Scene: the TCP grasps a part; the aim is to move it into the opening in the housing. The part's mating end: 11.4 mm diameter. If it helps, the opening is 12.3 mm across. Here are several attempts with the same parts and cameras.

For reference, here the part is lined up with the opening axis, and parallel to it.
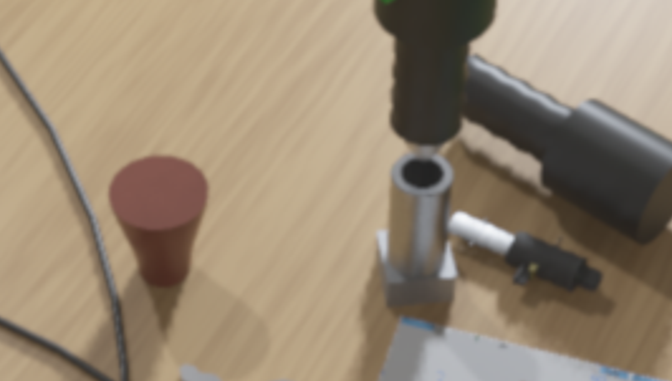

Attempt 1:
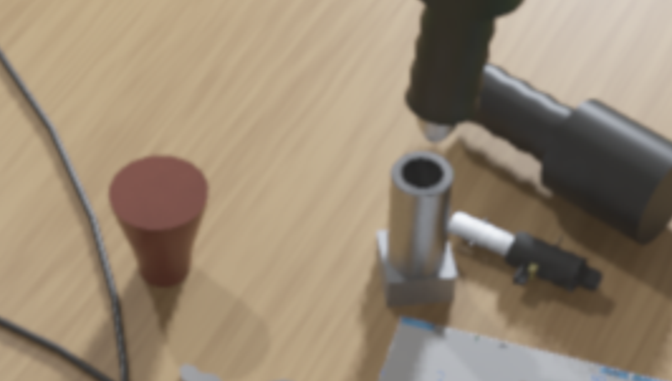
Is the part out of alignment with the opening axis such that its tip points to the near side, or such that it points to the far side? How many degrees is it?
4.1 degrees to the near side
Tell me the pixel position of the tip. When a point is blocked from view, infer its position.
(434, 135)
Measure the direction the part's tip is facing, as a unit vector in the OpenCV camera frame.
[-0.06, 0.73, 0.68]

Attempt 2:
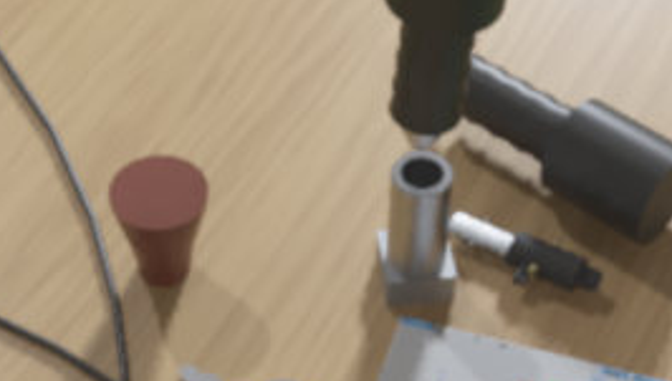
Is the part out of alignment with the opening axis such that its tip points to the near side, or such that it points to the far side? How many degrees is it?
1.0 degrees to the near side
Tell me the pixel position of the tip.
(420, 142)
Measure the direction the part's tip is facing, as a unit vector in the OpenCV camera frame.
[-0.02, 0.69, 0.72]

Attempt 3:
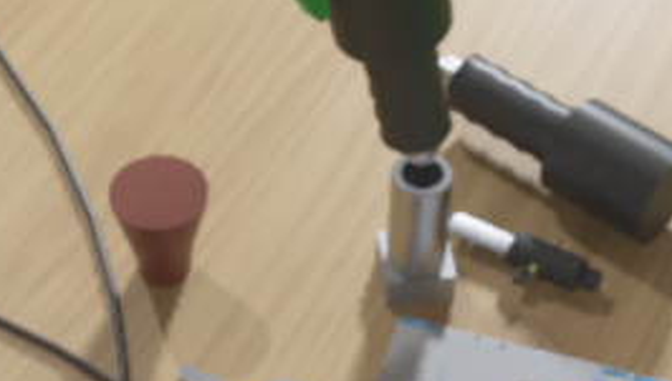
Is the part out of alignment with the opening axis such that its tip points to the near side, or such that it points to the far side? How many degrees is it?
3.4 degrees to the far side
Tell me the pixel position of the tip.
(422, 156)
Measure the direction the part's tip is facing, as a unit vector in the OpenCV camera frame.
[0.24, 0.65, 0.73]

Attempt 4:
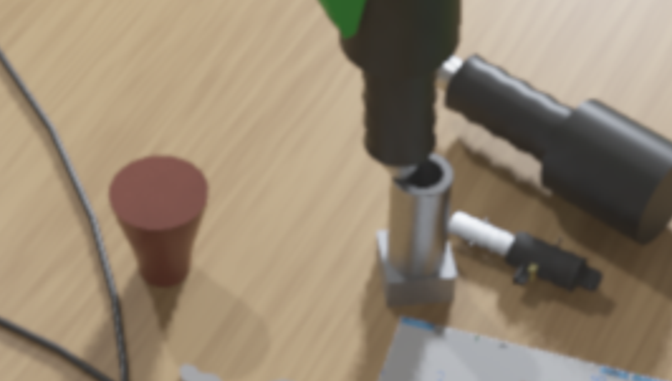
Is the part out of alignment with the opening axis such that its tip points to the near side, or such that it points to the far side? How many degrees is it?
2.7 degrees to the far side
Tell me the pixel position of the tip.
(400, 169)
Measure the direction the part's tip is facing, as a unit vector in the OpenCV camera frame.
[0.09, 0.65, 0.75]

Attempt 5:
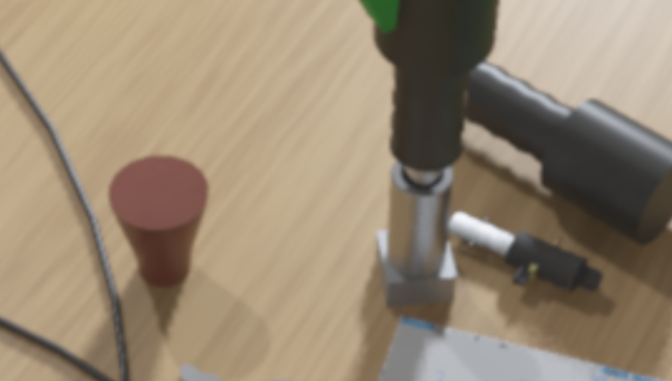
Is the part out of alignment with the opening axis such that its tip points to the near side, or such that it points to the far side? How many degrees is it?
0.0 degrees
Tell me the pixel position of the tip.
(423, 176)
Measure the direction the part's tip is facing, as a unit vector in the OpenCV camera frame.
[0.04, 0.69, 0.72]
